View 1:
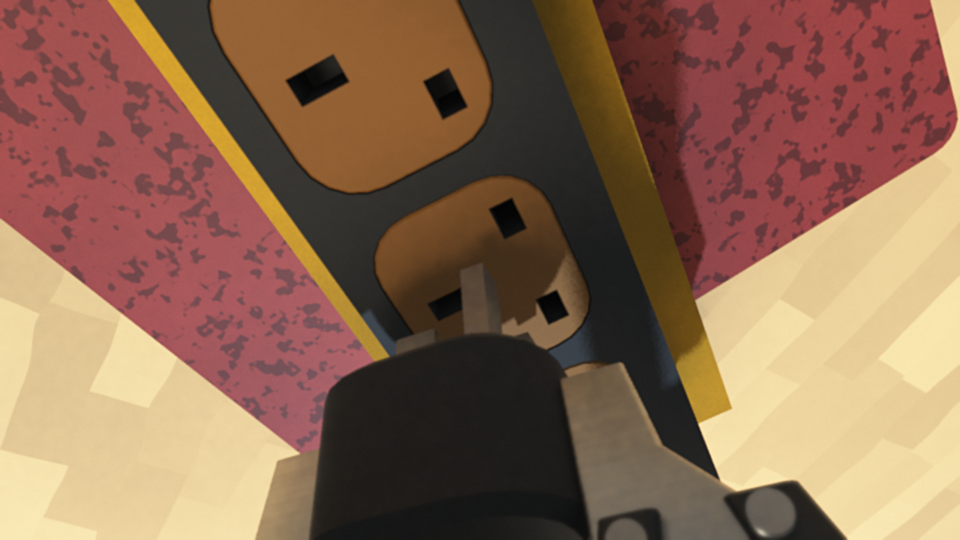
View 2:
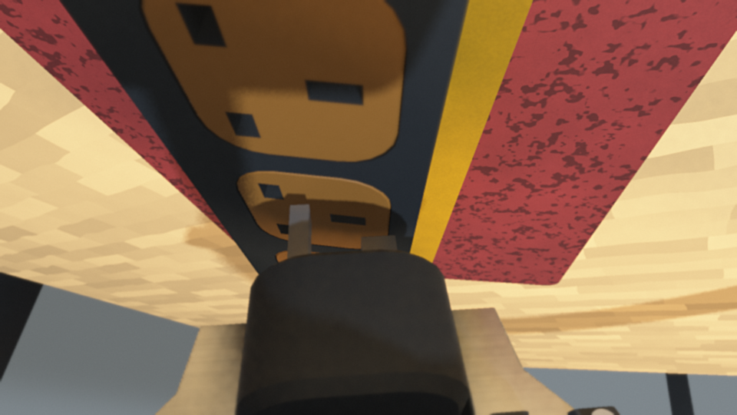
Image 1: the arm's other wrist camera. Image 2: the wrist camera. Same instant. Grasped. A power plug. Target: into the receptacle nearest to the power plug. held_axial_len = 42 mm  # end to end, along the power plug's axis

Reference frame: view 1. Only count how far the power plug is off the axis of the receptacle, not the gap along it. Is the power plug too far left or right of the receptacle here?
left
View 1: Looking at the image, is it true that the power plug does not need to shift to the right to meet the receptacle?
No
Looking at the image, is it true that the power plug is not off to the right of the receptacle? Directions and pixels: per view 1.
Yes
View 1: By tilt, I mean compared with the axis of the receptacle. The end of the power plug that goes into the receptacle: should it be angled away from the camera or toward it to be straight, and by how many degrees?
Away from the camera, 18.8°
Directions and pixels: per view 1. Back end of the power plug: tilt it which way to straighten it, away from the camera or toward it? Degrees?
Toward the camera, 18.8°
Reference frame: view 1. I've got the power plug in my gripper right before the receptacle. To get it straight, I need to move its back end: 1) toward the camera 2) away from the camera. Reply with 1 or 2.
1
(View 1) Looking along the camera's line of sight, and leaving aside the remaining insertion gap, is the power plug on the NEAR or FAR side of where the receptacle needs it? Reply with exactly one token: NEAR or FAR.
FAR
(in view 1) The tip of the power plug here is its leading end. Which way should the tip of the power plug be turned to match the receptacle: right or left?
Left
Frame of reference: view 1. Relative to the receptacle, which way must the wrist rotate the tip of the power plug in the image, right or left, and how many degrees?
Left, 6.0 degrees
